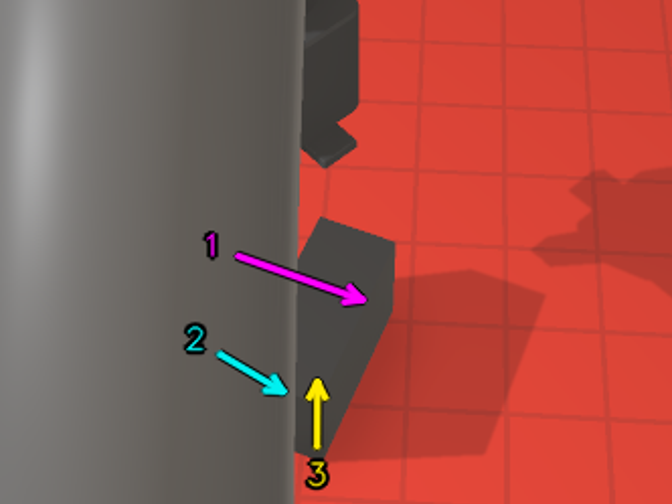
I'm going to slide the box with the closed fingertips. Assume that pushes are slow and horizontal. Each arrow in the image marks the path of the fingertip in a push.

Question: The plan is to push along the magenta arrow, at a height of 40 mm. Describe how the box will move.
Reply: It slides, and turns clockwise by about 55° (seen from above).
